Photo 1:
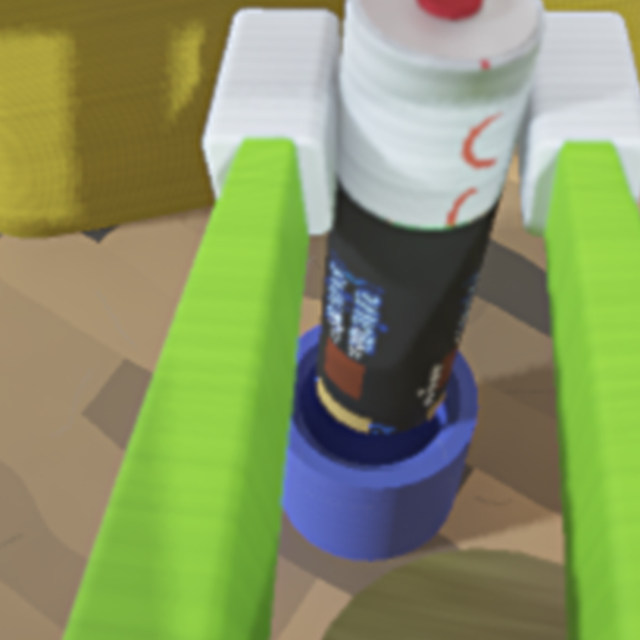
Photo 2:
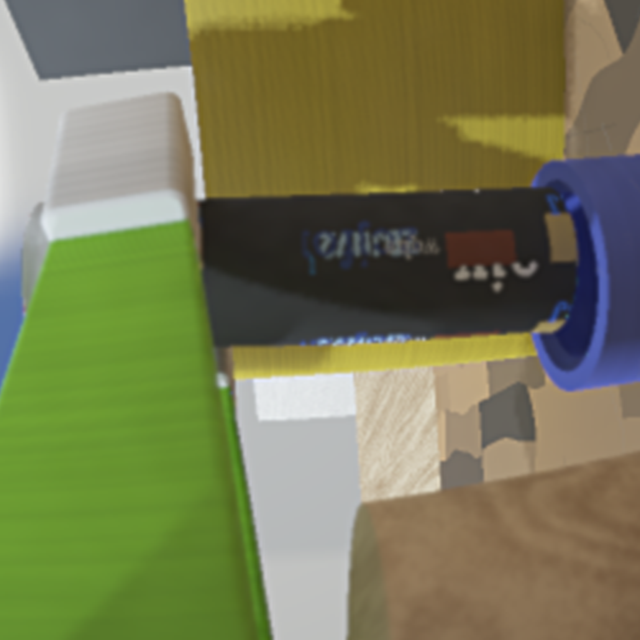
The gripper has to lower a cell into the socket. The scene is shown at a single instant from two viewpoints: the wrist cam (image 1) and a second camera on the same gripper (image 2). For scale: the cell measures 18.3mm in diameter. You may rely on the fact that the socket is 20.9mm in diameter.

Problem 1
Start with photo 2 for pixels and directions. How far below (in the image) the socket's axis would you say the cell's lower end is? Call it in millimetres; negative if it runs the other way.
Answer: -2
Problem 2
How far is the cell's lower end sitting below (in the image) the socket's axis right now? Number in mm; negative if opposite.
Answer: -2
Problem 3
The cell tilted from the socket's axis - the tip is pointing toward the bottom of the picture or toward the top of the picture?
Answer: Down
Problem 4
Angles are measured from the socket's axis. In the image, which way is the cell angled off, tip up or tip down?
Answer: Tip down
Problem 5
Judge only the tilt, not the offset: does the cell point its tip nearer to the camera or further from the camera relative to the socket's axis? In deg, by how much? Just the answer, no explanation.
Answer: 2 degrees further
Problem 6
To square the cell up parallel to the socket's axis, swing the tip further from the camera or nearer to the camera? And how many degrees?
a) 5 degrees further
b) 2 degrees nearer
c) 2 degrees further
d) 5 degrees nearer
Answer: b
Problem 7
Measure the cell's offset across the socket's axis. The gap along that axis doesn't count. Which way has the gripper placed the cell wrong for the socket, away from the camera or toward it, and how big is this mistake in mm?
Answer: Away from the camera, 1 mm.
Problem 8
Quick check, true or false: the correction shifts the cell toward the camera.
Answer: True
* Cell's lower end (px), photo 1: x=381, y=378
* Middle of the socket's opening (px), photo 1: x=374, y=395
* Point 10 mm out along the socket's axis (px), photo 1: x=377, y=358
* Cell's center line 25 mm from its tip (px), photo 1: x=400, y=273
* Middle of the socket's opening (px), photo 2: x=559, y=276
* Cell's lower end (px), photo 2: x=550, y=258
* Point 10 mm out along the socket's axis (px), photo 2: x=487, y=283
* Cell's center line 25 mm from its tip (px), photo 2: x=362, y=268
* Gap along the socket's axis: 1 mm
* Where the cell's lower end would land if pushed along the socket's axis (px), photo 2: x=555, y=258
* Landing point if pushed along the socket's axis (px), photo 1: x=381, y=381
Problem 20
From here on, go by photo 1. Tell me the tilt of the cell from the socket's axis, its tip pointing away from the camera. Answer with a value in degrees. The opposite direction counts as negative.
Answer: 0
